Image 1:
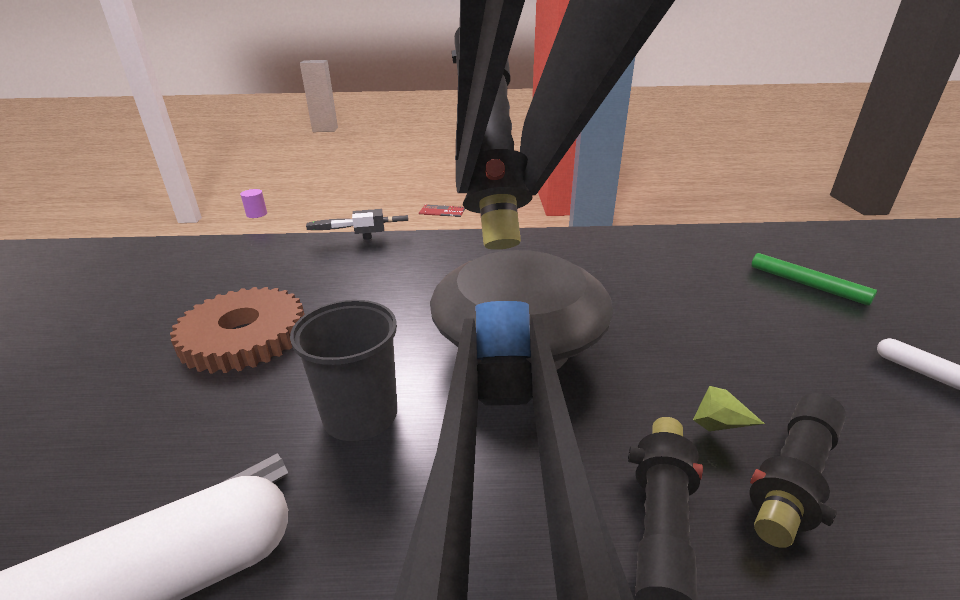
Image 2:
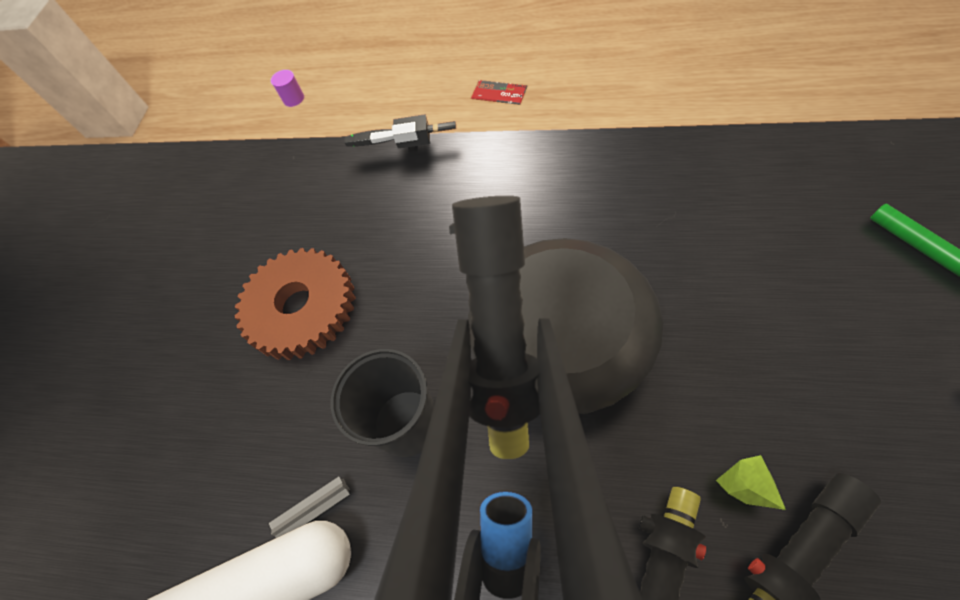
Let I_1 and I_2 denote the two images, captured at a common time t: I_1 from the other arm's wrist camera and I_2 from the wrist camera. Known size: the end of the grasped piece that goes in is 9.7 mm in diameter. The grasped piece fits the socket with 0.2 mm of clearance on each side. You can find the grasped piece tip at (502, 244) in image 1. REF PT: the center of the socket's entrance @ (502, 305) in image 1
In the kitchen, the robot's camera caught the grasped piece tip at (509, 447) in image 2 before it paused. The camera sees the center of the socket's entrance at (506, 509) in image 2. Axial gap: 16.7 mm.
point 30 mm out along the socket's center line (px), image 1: (498, 192)
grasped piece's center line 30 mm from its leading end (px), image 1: (490, 137)
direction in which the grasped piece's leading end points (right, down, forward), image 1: [0.10, 0.98, -0.18]
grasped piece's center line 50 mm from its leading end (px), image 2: (490, 252)
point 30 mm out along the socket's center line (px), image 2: (504, 406)
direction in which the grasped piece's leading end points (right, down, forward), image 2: [0.10, 0.94, 0.32]
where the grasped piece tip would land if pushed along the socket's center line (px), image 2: (510, 502)
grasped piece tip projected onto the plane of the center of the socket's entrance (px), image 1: (504, 307)
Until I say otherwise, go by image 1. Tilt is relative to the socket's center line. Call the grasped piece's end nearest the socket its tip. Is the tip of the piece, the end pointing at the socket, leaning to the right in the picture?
Yes
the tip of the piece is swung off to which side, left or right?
right
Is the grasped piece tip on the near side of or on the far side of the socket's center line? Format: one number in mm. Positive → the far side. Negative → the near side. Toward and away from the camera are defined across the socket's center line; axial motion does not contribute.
3
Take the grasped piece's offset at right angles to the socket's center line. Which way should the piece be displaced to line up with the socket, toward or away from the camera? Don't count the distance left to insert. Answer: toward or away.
toward
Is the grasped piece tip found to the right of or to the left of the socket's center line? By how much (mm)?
right, 1 mm
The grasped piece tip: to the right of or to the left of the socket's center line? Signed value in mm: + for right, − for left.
1
